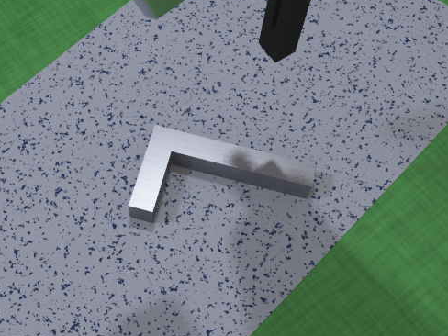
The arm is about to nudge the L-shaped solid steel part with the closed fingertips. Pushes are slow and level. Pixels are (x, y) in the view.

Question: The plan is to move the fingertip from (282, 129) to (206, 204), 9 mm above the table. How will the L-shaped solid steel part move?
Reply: It slides, and turns clockwise by about 50° (seen from above).
